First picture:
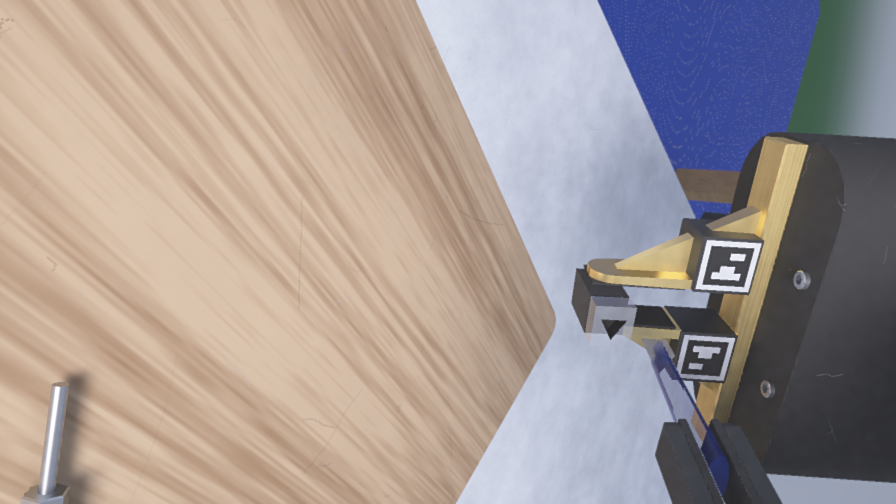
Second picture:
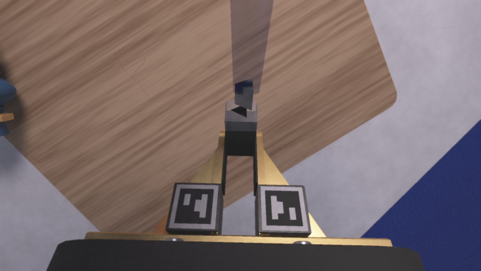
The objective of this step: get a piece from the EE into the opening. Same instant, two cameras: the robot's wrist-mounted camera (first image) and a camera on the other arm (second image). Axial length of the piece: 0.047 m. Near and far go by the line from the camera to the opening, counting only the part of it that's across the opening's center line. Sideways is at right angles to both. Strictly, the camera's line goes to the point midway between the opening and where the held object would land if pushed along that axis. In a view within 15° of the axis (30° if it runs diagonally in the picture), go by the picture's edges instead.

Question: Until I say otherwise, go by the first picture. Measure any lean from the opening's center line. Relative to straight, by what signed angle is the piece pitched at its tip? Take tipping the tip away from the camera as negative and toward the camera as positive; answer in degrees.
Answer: -4°
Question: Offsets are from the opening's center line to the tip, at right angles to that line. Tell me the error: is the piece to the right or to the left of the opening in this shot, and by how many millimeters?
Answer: To the right, 6.4 millimeters
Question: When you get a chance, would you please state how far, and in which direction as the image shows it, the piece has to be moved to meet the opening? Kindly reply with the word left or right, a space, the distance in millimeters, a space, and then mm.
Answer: left 6.4 mm
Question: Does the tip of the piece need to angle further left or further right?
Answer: Further left
